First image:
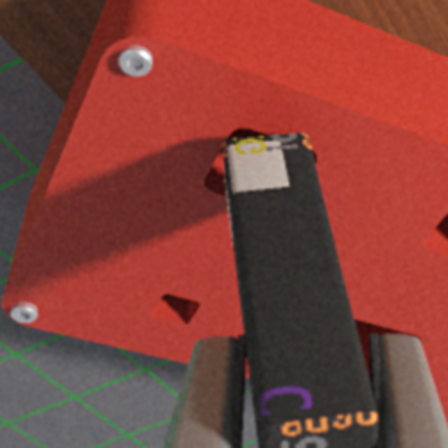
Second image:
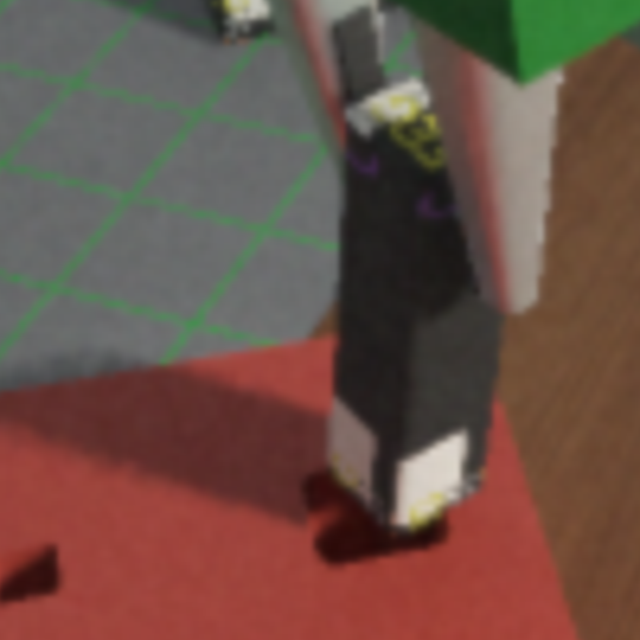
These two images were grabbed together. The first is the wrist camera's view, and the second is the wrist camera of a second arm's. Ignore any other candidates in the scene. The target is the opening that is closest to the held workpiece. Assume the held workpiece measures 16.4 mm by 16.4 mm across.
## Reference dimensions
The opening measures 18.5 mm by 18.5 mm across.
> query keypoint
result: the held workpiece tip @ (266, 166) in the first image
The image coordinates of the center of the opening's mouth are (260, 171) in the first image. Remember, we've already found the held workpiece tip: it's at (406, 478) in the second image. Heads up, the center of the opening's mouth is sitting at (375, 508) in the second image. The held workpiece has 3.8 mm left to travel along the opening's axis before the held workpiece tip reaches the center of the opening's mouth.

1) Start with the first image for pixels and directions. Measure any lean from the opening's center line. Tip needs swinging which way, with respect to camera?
Toward the camera.
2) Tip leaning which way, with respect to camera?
Away from the camera.
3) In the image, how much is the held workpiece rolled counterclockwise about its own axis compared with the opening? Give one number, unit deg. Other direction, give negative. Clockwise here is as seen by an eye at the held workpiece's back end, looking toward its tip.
26
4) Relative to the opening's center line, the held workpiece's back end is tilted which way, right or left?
right
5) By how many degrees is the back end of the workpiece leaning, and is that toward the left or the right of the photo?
6°, toward the right.
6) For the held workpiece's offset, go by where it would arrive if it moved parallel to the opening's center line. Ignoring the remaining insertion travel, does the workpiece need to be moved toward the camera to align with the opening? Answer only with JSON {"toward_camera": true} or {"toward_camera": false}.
{"toward_camera": false}
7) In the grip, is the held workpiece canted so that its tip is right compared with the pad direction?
no
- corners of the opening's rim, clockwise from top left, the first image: (235, 123), (322, 153), (282, 214), (199, 188)
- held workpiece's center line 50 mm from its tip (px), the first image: (304, 374)
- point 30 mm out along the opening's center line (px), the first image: (260, 287)
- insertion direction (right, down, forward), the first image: [-0.07, -0.69, 0.72]
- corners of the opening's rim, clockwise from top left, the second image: (298, 473), (428, 450), (454, 543), (319, 569)
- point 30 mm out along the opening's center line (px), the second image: (360, 349)
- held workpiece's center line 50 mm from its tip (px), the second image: (429, 211)
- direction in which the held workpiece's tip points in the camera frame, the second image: [-0.15, 0.70, 0.69]
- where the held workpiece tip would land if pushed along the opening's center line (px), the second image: (408, 497)
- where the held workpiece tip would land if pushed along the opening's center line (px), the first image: (266, 153)
